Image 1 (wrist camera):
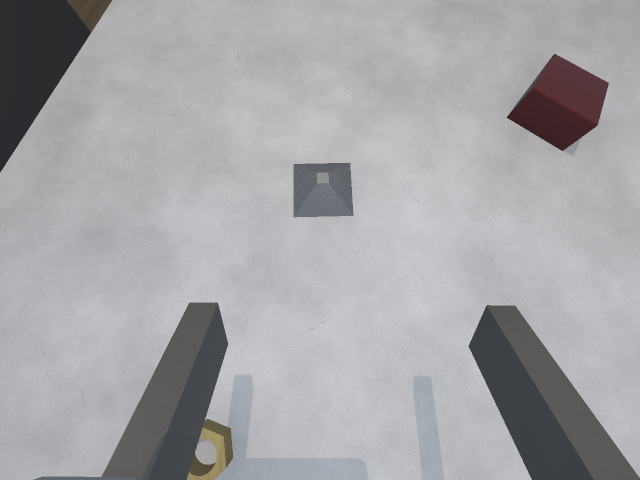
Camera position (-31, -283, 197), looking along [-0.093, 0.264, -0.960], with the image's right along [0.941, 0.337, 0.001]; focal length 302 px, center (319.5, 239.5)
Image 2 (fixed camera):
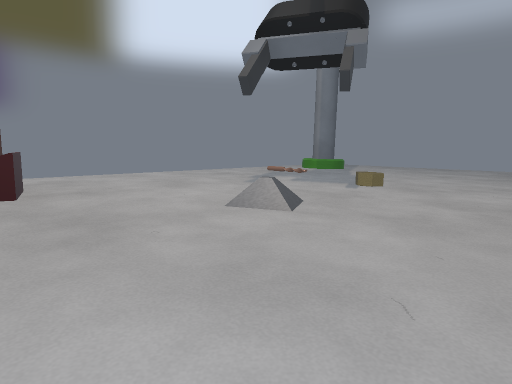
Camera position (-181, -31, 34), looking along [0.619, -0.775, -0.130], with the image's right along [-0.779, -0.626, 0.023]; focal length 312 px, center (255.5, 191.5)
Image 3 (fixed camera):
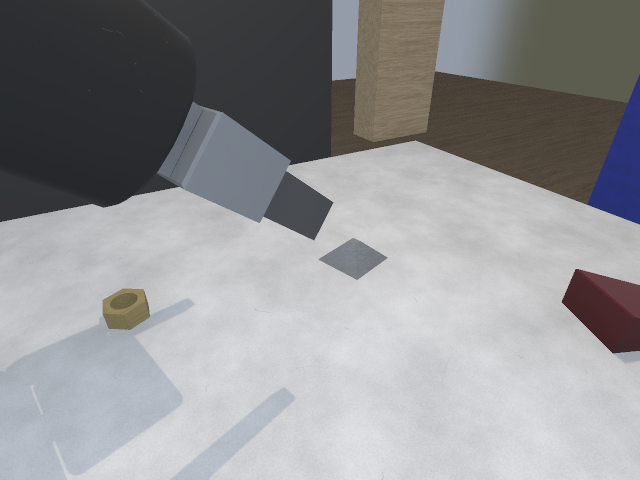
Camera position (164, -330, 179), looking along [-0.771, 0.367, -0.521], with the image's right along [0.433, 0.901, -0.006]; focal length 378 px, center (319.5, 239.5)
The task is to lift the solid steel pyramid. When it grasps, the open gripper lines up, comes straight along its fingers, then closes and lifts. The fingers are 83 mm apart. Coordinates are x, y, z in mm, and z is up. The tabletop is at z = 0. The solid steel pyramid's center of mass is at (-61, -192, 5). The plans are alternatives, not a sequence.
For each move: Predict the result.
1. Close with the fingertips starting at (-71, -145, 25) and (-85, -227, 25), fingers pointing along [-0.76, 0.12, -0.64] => The fingers miss it, and close on air.
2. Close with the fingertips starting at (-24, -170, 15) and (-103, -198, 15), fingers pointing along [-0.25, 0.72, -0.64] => It slips out of the fingers as they lift.
